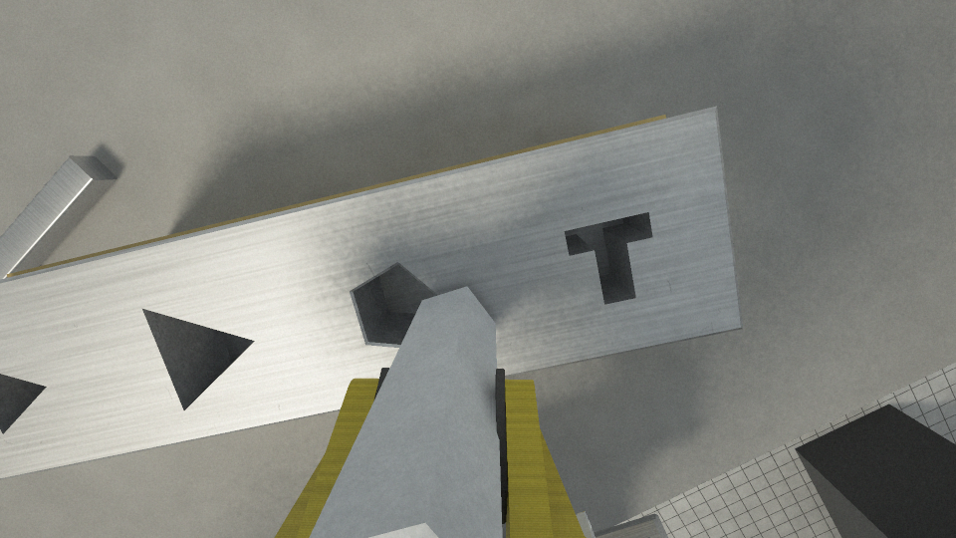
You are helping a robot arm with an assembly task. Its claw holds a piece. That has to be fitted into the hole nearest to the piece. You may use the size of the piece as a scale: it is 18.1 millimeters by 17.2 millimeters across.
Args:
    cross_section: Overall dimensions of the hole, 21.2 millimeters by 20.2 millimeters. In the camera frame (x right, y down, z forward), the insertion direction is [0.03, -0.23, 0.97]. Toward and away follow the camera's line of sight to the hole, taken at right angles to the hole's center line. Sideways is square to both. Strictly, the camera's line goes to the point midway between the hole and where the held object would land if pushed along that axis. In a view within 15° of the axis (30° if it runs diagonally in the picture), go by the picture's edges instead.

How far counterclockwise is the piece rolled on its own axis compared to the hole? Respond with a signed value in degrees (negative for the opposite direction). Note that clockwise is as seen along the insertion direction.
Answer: -13

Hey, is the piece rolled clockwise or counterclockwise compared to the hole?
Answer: Clockwise

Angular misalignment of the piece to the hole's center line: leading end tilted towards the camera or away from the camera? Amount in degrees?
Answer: 0°

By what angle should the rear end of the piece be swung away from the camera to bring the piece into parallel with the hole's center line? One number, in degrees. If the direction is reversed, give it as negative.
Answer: 0

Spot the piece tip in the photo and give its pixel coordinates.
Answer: (455, 323)

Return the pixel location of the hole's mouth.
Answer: (395, 310)

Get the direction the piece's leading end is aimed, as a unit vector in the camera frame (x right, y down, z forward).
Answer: [0.03, -0.23, 0.97]

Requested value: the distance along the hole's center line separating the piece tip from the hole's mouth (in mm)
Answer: 1.9 mm

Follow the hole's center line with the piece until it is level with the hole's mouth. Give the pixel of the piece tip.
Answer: (455, 320)
